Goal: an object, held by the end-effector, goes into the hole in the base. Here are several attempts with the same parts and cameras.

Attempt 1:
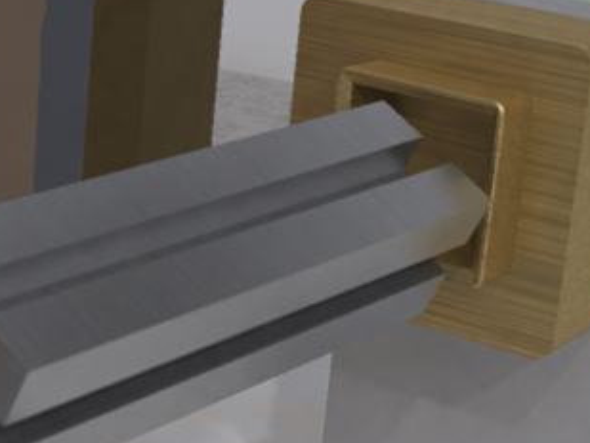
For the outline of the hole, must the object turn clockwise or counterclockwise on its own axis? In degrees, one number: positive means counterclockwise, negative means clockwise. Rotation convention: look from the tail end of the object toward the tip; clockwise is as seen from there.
26
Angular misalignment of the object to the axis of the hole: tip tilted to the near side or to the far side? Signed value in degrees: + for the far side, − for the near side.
-7
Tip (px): (402, 207)
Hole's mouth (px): (407, 177)
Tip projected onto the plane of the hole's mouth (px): (421, 200)
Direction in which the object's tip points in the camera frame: [0.63, -0.19, 0.76]

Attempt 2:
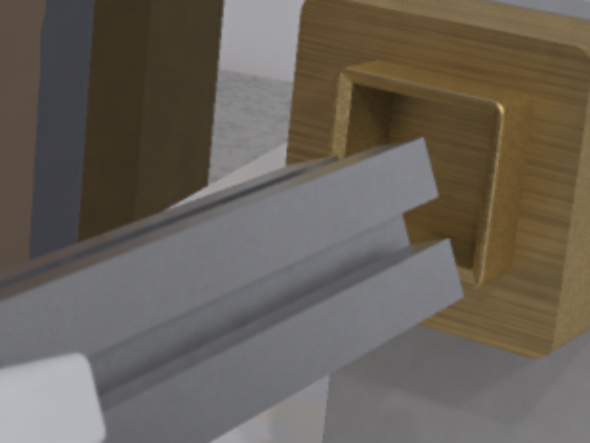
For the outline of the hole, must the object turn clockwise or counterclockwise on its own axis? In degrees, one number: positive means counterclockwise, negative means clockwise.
-23
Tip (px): (374, 229)
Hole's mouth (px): (407, 177)
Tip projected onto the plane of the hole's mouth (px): (436, 205)
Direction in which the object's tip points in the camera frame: [0.53, -0.20, 0.83]

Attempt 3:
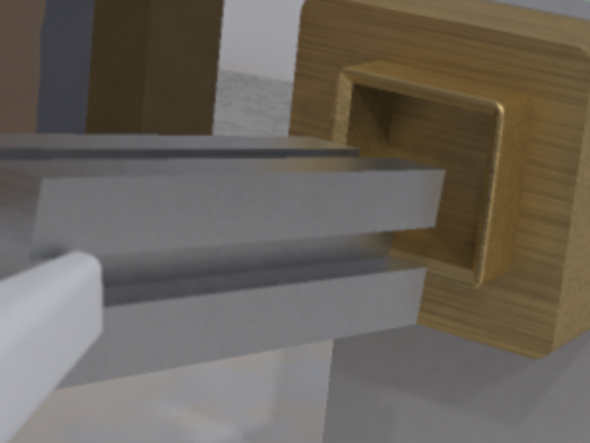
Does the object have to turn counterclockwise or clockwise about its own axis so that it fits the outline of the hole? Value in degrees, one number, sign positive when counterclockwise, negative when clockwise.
0
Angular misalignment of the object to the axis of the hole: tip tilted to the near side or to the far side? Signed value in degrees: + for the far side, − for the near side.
4
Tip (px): (363, 228)
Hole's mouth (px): (407, 177)
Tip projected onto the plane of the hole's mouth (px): (400, 214)
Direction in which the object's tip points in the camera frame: [0.52, -0.01, 0.85]

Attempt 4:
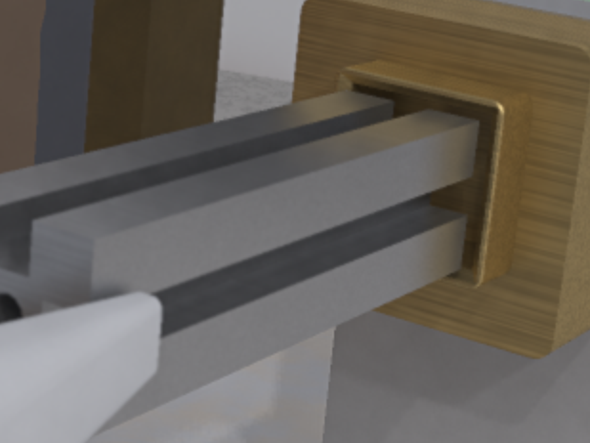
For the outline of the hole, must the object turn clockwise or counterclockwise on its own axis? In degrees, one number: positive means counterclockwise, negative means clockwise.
0
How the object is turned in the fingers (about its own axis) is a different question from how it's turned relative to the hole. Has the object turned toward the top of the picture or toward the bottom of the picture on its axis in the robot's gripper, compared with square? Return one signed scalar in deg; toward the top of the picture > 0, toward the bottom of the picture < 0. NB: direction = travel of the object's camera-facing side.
0
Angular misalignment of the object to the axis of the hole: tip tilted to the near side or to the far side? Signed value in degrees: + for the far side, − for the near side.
0
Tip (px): (402, 178)
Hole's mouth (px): (407, 177)
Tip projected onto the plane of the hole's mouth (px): (407, 177)
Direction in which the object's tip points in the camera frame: [0.53, -0.16, 0.83]
